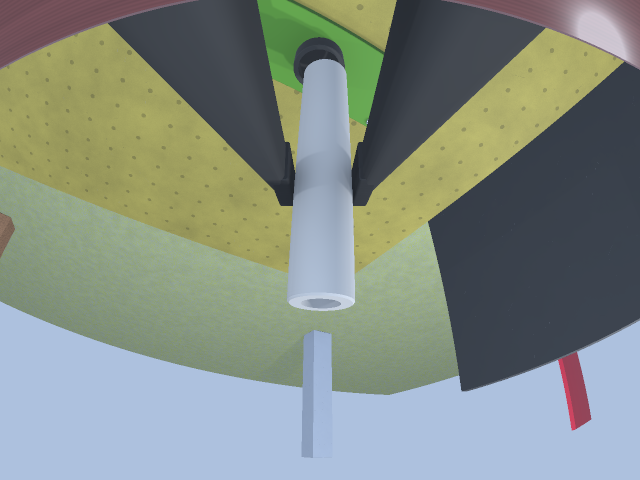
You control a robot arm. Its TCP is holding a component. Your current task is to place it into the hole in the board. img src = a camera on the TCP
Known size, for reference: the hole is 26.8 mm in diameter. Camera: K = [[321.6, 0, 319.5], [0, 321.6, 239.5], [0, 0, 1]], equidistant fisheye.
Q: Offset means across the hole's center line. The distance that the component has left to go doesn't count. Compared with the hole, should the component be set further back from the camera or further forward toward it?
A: Further forward
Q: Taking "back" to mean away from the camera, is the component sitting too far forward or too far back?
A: too far back
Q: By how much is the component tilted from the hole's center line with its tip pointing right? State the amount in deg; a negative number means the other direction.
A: 1
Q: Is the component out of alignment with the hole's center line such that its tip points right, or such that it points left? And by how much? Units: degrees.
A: Right, 1 degree
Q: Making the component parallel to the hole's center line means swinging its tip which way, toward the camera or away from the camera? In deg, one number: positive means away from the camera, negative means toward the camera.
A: 11
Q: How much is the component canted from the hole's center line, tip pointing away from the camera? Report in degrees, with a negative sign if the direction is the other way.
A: -11
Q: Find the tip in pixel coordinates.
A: (325, 76)
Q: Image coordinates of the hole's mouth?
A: (319, 68)
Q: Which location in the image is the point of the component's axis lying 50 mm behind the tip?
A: (324, 131)
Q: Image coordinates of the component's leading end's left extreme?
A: (304, 76)
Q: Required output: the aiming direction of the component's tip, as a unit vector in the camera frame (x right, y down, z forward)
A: [0.02, -0.90, 0.43]
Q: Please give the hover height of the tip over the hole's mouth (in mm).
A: 9 mm
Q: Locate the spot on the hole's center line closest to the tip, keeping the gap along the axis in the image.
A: (319, 73)
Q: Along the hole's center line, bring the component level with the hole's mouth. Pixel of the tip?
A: (325, 70)
